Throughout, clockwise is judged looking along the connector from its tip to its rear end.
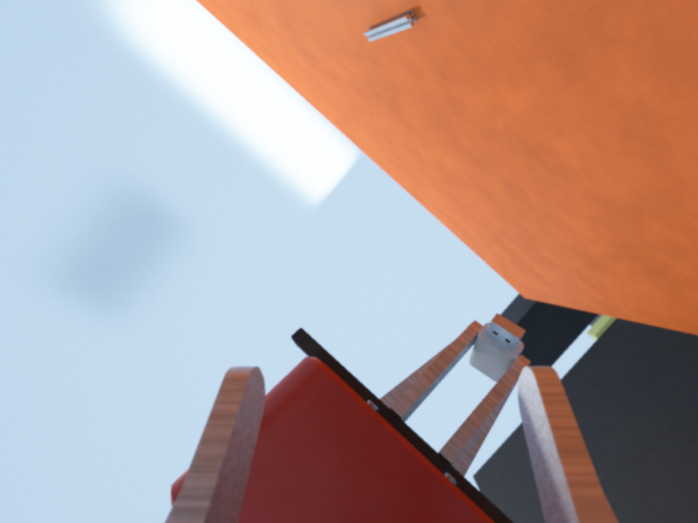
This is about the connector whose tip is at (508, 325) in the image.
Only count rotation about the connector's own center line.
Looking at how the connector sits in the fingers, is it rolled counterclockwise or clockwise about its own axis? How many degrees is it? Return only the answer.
Counterclockwise, 5°
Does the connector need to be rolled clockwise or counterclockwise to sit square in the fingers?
Clockwise
